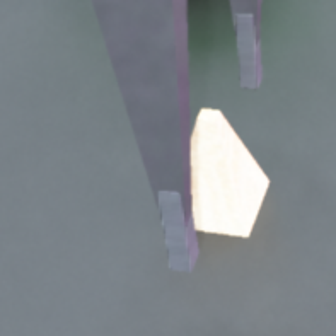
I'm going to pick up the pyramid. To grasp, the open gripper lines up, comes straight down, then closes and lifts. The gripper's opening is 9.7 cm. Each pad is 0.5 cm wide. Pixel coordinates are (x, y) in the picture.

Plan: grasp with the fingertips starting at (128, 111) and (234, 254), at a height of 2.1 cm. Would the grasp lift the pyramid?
No.
